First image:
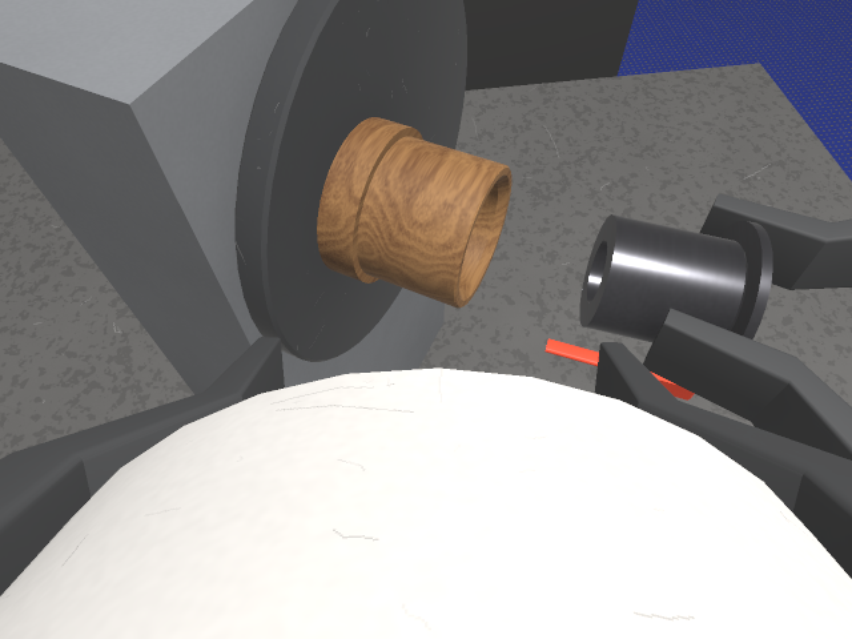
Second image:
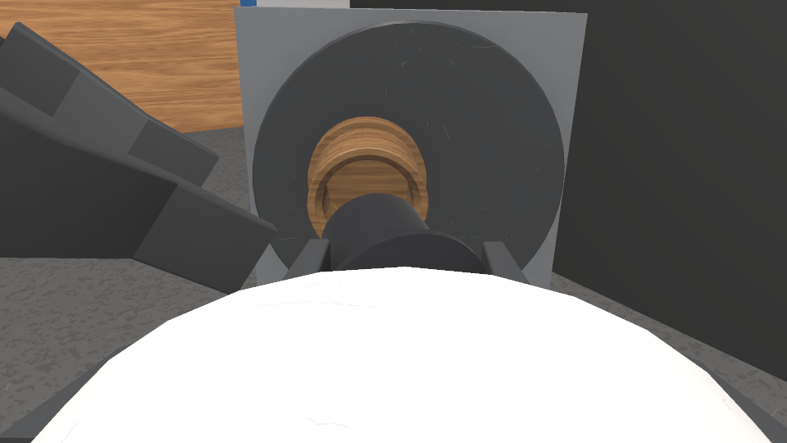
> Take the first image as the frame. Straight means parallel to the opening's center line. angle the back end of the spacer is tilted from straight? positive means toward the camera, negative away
-12°
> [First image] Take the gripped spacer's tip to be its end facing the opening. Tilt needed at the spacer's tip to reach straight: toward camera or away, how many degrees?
Away, 12°
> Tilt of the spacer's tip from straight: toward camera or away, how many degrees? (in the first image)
Toward, 12°
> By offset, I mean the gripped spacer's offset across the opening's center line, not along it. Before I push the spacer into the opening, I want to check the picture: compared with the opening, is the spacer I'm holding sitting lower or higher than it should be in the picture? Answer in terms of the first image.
higher
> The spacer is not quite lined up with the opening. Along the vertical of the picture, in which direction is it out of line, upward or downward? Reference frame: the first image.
Upward
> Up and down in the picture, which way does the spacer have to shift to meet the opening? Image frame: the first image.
Down
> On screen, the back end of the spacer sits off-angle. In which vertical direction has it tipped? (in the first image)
Up
